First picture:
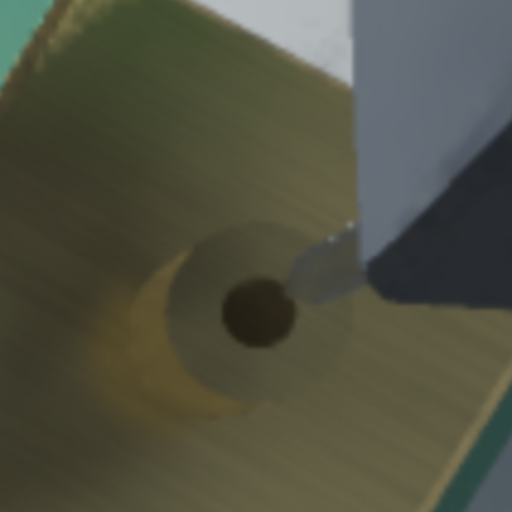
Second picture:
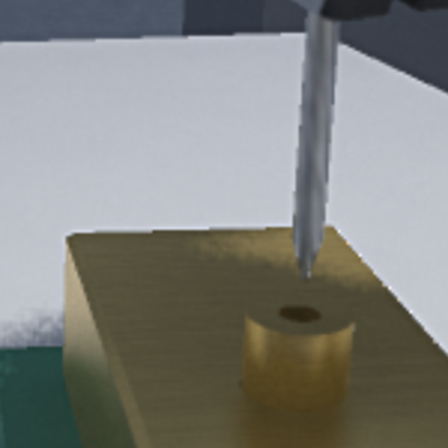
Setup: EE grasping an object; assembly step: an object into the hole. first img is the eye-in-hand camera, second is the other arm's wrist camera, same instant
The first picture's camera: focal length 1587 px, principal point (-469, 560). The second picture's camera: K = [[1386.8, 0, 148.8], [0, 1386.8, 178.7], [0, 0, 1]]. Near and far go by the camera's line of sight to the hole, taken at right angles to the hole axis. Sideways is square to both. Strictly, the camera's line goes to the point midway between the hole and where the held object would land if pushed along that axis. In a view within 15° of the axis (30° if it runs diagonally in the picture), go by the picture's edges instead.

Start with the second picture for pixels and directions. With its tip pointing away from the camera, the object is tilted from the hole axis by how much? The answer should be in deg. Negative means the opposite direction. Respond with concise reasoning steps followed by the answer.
Tip at (304, 282)
20 mm back along its center line: (316, 120)
If it were straight, that would be at (316, 120)
The difference has a component of 0.0 px further from the camera
At about 2.2 px/mm, that's 0.0 / 2.2 = 0.0 mm
Its back end leans asin(0.0 / 20) = 0° that way
Answer: 0

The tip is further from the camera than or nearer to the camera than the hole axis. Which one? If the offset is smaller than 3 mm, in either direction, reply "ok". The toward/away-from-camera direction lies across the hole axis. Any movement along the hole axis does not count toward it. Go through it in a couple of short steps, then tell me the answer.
The second picture: tip at (304, 282), hole at (299, 313)
The first picture: tip at (286, 292), hole at (259, 312)
Let g be the gap along the axis, d the offset away from the second picture's camera, and s the offset to the right in the second picture
s ≈ 0.3 mm
In the second picture it looks 3.8 mm out along the axis: 0.92 g + 0.38 d = 3.8
In the first picture it looks 2.1 mm out along the axis: 0.37 g - 0.9 d - 0.24 s = 2.1
Solving: g = 4.4 mm, d = -0.6 mm
Answer: ok
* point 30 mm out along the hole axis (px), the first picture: (466, 211)
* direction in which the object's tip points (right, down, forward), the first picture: [0.09, 0.02, 1.00]
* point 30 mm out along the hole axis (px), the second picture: (317, 71)
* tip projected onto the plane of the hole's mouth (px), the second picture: (301, 315)
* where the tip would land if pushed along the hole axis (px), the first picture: (262, 303)

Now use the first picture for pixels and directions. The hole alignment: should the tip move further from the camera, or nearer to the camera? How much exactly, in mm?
nearer, 0.5 mm
